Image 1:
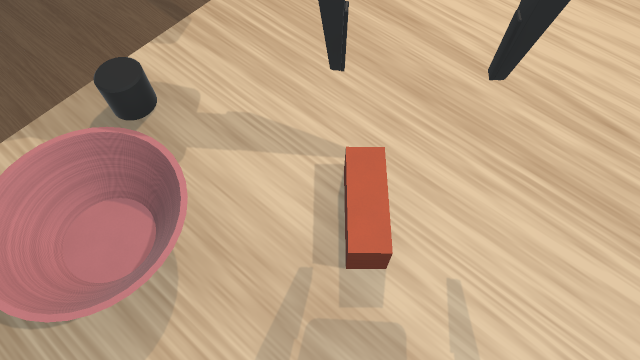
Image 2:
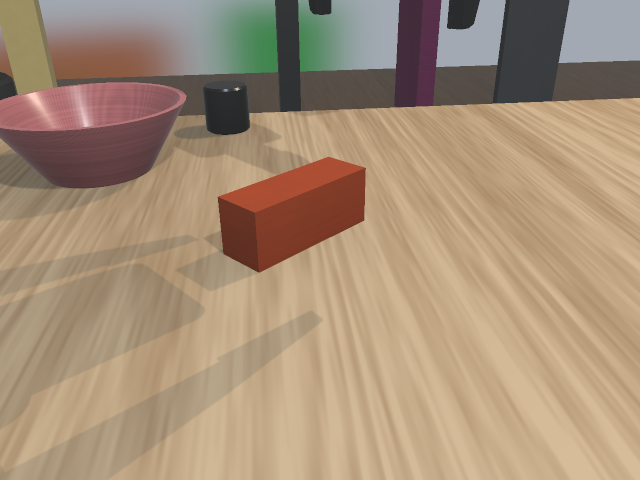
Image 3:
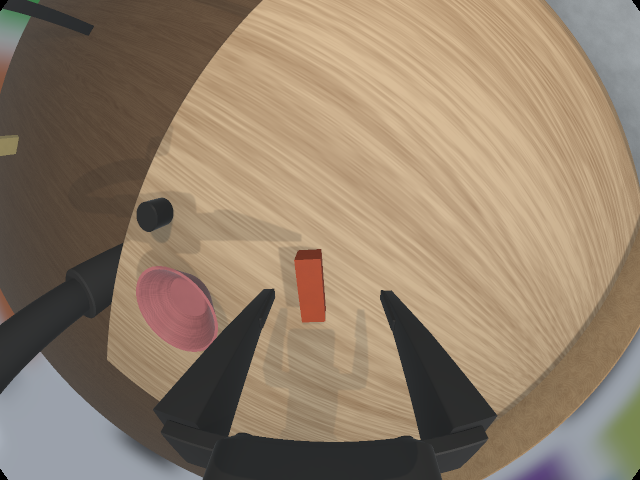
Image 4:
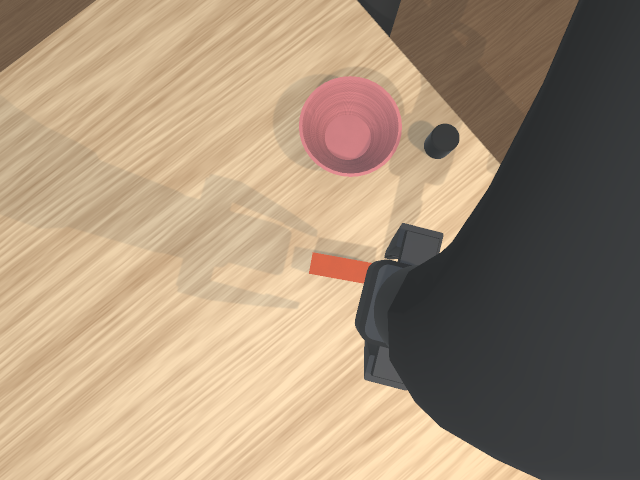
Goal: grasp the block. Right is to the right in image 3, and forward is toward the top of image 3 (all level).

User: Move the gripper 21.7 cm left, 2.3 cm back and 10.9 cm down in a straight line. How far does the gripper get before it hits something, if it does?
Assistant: About 11.4 cm
